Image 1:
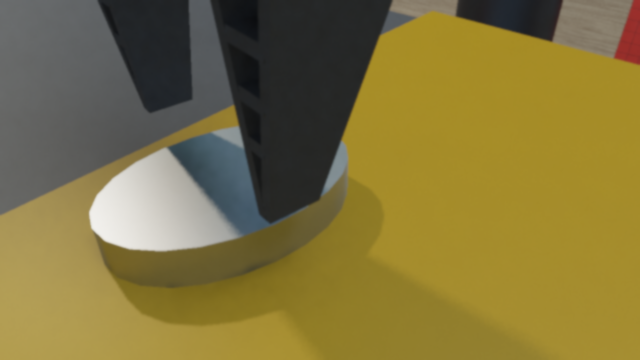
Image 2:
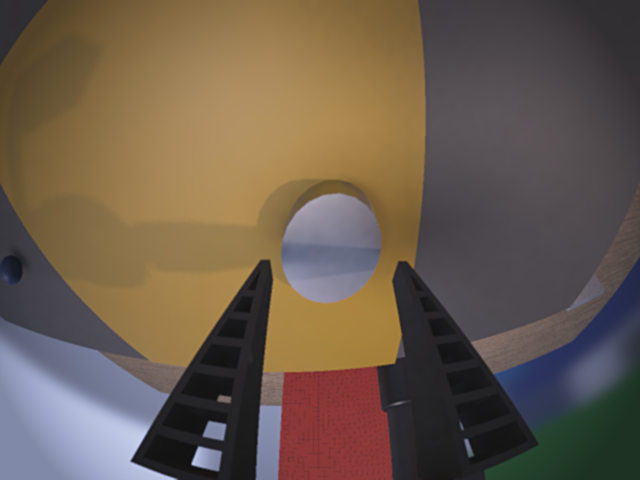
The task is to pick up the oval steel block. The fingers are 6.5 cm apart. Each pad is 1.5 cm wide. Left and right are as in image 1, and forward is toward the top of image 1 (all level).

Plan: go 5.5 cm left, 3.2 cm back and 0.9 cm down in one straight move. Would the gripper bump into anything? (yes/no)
no
